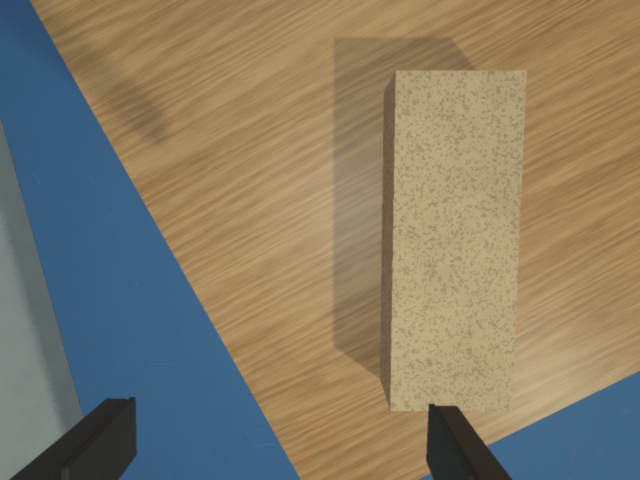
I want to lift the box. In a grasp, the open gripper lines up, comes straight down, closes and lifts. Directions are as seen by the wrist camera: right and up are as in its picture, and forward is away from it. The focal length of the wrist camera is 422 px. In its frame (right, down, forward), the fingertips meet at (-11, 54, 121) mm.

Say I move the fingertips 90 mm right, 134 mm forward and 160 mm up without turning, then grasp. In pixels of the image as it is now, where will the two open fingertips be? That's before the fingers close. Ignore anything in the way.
(382, 62) and (520, 65)

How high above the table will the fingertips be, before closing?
11 mm

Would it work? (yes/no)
no
